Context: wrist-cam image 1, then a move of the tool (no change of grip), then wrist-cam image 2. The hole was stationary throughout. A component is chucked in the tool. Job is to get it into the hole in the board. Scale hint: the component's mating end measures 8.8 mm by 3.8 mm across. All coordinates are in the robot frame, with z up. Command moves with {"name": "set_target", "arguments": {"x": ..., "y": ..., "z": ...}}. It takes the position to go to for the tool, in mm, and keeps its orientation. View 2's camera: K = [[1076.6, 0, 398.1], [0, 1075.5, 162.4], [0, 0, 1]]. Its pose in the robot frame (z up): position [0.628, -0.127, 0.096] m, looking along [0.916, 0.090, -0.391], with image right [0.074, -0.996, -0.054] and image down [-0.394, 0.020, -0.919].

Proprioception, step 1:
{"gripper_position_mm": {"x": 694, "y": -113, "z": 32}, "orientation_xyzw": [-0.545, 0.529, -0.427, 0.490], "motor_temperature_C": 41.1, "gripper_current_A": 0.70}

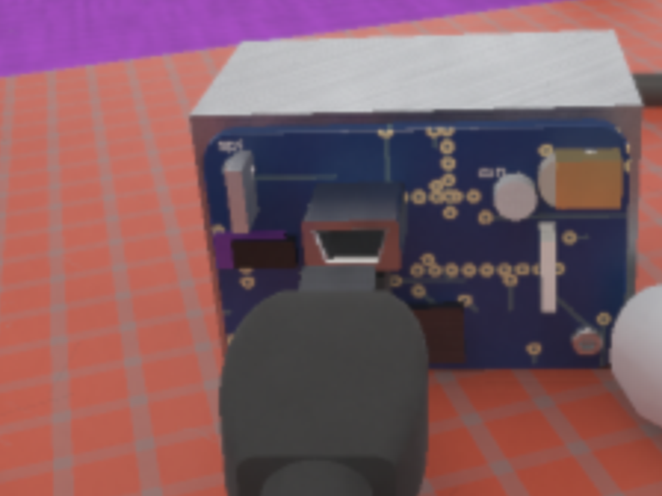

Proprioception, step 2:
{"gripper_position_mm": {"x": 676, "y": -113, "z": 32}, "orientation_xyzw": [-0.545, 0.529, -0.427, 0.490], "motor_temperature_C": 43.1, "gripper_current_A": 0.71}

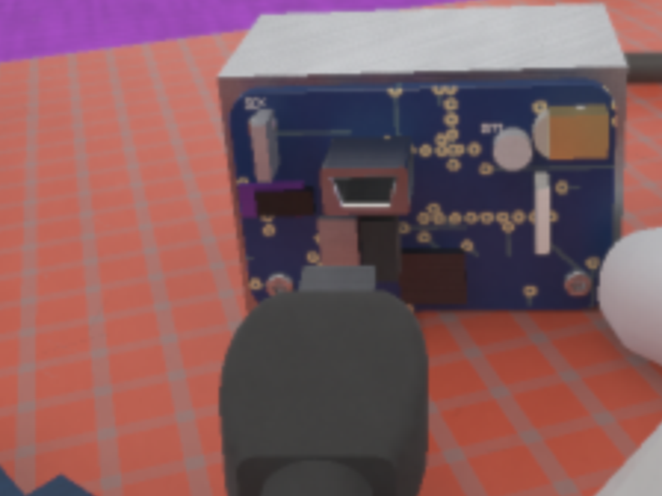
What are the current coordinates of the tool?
{"x": 676, "y": -113, "z": 32}
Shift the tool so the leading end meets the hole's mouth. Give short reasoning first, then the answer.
Now at {"x": 676, "y": -113, "z": 32}
Move by {"x": 29, "y": 0, "z": -2}
x: 676 + 29 = 705
y: -113 + 0 = -113
z: 32 - 2 = 30
Answer: {"name": "set_target", "arguments": {"x": 705, "y": -113, "z": 30}}
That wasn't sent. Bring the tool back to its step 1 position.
{"name": "set_target", "arguments": {"x": 694, "y": -113, "z": 32}}
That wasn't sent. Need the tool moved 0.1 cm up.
{"name": "set_target", "arguments": {"x": 676, "y": -113, "z": 33}}
